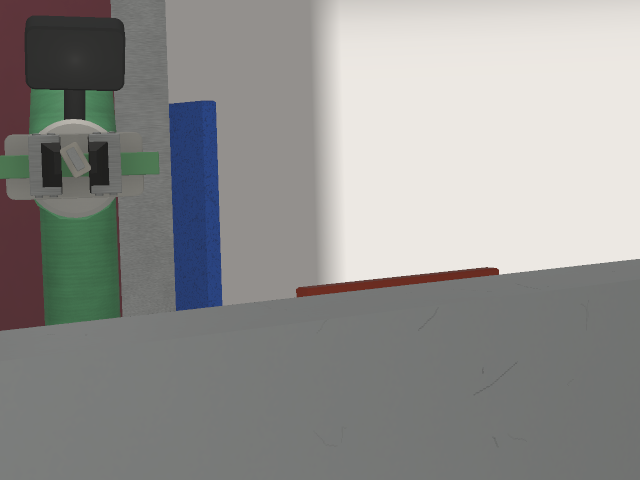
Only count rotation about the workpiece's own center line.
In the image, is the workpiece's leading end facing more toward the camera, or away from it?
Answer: Toward
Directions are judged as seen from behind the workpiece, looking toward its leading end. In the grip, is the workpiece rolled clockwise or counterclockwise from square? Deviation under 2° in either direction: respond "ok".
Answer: Clockwise
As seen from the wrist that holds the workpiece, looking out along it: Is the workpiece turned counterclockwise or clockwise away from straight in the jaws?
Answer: Clockwise
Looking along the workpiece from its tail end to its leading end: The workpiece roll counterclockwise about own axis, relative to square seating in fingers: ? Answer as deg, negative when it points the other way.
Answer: -27
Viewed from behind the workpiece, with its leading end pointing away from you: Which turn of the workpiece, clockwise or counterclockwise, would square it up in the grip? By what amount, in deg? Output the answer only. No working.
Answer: Counterclockwise, 27°
